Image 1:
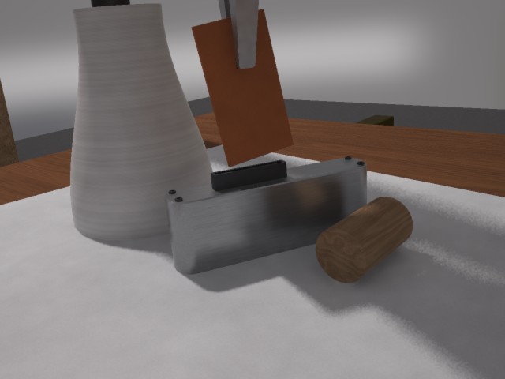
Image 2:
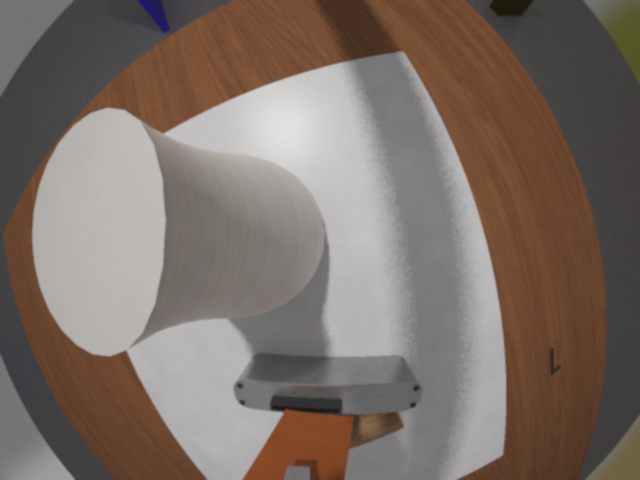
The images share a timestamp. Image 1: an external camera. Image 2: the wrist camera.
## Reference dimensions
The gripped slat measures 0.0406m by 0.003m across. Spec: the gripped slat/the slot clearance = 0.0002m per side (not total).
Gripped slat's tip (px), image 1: [261, 155]
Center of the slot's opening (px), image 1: [249, 167]
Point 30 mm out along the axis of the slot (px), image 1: [244, 114]
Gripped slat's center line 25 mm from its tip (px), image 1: [251, 112]
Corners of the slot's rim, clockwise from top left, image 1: [213, 172], [280, 160], [283, 161], [215, 174]
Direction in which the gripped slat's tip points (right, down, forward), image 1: [0.23, 0.92, 0.32]
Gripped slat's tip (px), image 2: [318, 415]
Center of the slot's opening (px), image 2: [305, 409]
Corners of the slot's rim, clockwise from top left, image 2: [272, 405], [339, 408], [339, 412], [272, 409]
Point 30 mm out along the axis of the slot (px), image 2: [300, 442]
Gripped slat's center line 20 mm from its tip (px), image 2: [311, 435]
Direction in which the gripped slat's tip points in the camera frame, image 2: [0.19, 0.05, 0.98]
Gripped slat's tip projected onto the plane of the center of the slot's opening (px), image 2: [319, 410]
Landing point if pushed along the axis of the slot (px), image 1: [262, 164]

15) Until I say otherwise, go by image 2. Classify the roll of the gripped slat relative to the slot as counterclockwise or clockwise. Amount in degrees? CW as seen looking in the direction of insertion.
Counterclockwise, 1 degree

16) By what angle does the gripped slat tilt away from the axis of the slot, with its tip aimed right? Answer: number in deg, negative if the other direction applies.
9

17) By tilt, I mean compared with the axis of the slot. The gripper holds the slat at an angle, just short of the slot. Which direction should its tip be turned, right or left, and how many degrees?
Left, 9 degrees

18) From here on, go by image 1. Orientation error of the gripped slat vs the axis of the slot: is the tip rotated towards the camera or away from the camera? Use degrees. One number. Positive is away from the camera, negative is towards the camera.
1

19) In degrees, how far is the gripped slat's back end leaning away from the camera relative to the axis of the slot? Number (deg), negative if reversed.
-1
